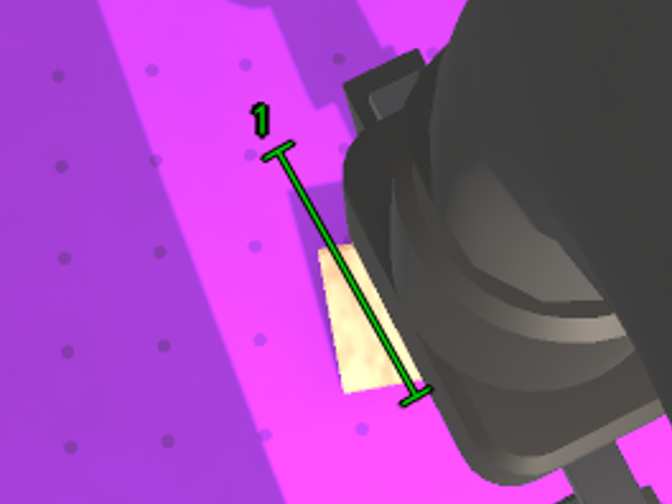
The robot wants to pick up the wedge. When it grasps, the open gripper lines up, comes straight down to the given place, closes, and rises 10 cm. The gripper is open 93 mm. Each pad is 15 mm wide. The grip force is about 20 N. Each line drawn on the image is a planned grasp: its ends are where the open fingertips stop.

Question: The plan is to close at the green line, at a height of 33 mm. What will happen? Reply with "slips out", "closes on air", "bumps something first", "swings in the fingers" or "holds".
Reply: closes on air
